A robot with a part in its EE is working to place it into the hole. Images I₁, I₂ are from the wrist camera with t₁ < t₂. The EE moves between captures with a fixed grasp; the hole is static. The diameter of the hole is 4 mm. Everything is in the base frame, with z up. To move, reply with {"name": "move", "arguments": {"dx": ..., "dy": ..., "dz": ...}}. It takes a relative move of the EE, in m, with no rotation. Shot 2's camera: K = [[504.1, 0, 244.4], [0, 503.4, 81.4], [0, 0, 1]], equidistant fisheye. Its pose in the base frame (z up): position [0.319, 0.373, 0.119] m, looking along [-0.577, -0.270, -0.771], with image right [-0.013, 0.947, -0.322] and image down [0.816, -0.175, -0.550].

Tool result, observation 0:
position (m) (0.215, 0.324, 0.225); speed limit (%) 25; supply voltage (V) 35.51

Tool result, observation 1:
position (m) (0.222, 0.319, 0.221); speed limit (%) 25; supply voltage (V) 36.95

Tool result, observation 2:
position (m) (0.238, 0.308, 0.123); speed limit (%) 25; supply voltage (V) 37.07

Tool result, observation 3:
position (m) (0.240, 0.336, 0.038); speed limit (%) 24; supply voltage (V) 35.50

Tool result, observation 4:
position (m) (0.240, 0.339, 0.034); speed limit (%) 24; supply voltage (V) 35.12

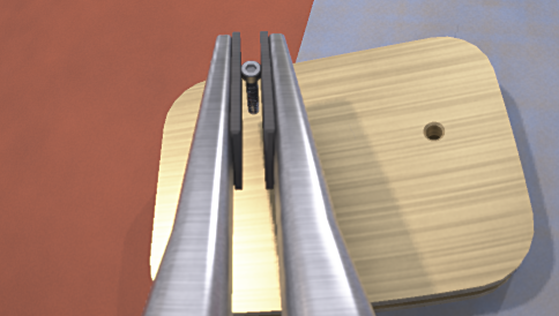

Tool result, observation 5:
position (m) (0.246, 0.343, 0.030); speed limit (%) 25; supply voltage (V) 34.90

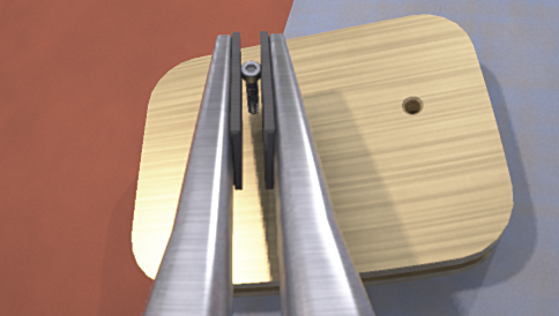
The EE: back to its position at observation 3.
{"name": "move", "arguments": {"dx": -0.006, "dy": -0.007, "dz": 0.008}}
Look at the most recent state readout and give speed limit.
25%
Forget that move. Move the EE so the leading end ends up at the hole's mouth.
{"name": "move", "arguments": {"dx": 0.005, "dy": 0.039, "dz": -0.002}}
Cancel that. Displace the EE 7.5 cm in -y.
{"name": "move", "arguments": {"dx": 0.000, "dy": -0.075, "dz": 0.000}}
